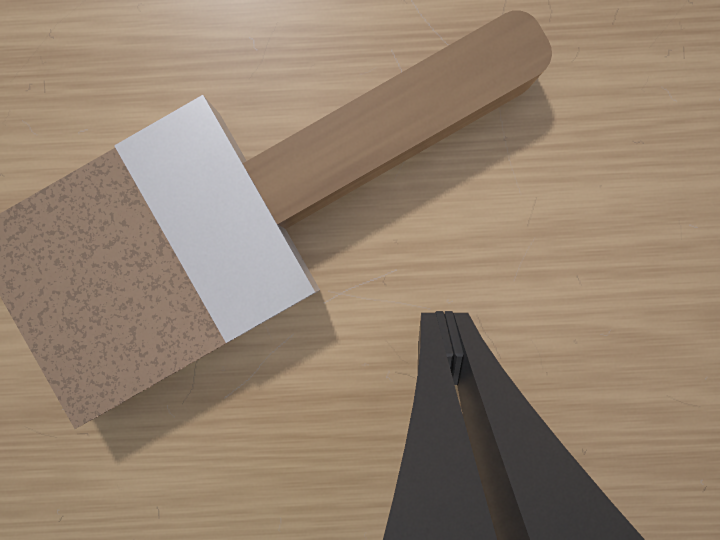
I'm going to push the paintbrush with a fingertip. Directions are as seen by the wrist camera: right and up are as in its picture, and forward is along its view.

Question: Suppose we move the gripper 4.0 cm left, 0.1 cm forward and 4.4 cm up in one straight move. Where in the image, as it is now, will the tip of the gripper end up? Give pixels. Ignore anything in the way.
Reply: (291, 161)

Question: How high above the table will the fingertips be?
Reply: 0.7 cm

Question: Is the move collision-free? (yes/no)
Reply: no

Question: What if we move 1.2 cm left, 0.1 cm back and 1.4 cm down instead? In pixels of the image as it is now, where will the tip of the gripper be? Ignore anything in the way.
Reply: (398, 377)

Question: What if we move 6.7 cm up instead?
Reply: (441, 73)
